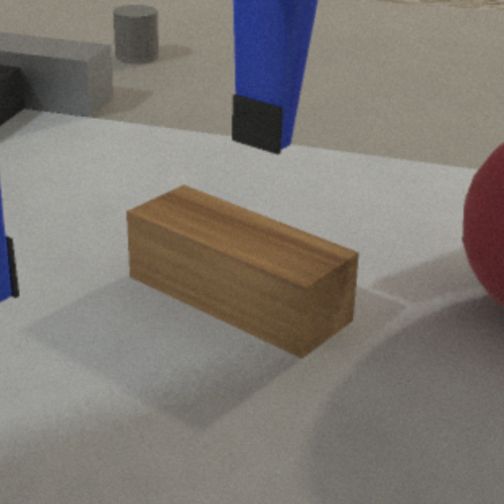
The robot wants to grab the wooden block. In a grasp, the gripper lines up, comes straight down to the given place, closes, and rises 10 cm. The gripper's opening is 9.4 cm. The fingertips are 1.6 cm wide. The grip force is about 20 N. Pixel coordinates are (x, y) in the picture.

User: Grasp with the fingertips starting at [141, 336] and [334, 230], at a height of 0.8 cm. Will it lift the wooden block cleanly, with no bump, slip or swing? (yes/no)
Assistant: yes
